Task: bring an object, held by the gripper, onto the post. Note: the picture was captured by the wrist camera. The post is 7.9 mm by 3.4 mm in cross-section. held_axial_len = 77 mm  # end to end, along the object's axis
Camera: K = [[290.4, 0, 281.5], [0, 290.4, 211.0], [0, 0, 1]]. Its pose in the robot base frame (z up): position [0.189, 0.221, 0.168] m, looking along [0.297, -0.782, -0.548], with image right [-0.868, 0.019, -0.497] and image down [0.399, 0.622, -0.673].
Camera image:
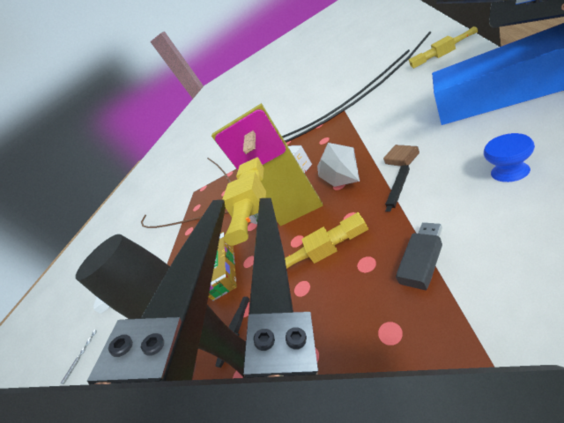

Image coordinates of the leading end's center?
(251,167)

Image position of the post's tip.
(249,150)

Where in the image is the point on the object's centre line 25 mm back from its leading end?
(248,184)

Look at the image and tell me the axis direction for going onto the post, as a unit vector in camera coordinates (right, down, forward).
[-0.06, -0.60, 0.79]

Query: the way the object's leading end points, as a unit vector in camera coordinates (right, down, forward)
[0.00, -0.53, 0.85]

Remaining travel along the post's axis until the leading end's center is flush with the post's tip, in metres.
0.020 m

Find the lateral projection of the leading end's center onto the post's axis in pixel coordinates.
(248,163)

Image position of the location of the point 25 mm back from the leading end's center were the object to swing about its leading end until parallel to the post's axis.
(250,187)

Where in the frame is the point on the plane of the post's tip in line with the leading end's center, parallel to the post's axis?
(252,154)

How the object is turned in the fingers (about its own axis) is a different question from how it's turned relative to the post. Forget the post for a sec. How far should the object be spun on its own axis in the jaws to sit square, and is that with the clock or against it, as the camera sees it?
23 degrees with the clock

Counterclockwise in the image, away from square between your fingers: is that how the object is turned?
Yes

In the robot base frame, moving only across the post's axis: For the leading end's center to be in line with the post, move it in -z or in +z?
+z

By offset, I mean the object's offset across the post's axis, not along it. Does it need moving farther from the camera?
No.

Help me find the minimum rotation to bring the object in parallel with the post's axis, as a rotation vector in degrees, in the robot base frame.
[-6, 0, 0]

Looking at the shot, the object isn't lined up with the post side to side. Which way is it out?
Right

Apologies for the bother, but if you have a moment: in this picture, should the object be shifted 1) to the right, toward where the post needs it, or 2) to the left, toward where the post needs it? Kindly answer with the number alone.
2

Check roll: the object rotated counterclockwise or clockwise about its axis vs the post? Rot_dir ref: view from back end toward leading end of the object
Clockwise

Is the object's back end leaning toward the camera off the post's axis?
Yes

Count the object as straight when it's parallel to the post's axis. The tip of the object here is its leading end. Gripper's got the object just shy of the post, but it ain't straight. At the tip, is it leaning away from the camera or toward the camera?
Away

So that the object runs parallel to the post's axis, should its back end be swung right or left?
Right

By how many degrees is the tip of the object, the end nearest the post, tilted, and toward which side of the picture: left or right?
4° to the right
